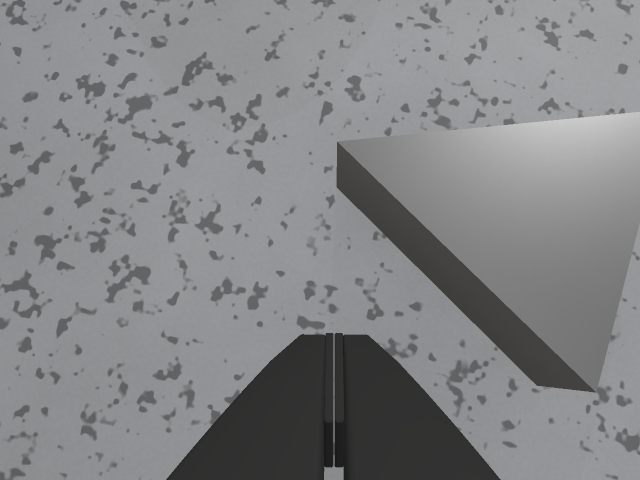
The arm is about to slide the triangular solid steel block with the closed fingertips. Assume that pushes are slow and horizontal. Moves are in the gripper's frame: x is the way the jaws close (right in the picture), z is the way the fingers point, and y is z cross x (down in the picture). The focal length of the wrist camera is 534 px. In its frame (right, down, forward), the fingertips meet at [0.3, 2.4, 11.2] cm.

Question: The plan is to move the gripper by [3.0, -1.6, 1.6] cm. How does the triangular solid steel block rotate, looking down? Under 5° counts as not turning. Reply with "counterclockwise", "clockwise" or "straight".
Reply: straight

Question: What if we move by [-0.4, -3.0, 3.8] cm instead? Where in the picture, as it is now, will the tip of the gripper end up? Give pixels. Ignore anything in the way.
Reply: [315, 148]

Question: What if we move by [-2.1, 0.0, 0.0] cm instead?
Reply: [233, 354]
